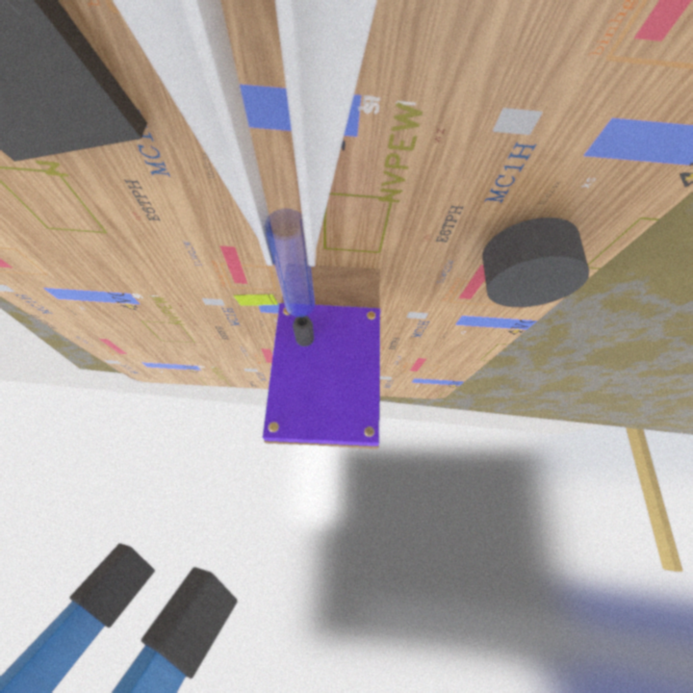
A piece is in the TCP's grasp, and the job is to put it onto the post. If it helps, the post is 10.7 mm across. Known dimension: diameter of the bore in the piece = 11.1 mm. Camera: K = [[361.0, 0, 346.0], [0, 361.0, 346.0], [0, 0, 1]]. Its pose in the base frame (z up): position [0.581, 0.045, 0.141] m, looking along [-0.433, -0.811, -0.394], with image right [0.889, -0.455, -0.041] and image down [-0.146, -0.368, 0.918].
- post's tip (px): [302, 321]
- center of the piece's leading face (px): [300, 304]
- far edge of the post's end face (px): [301, 314]
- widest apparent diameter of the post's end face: 16 px
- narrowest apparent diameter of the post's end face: 14 px
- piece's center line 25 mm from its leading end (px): [294, 273]
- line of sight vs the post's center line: 27.4 degrees
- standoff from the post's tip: 14.7 mm
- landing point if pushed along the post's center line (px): [302, 318]

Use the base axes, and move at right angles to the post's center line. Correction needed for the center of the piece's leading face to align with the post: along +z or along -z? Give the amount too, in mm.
1.8 mm +z

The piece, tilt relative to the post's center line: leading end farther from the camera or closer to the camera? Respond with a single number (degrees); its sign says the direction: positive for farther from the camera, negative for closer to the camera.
-0.6

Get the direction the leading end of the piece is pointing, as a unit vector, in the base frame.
[-0.48, -0.88, 0.01]

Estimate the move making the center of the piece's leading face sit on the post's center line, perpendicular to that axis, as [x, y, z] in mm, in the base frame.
[0.0, 0.0, 1.8]
